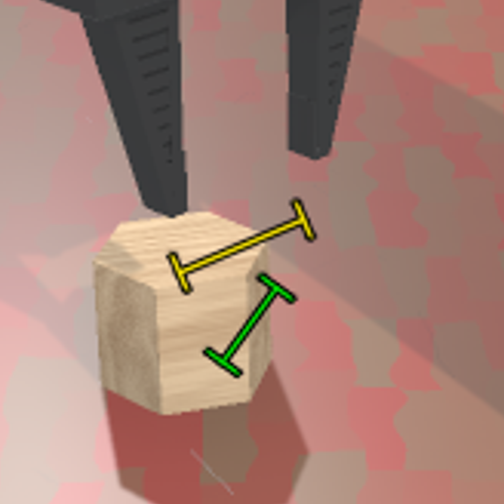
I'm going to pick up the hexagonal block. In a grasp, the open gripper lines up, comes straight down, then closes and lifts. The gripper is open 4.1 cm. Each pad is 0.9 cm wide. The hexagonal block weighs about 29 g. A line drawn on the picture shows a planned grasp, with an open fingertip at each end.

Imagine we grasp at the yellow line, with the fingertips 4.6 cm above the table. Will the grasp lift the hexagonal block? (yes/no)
no
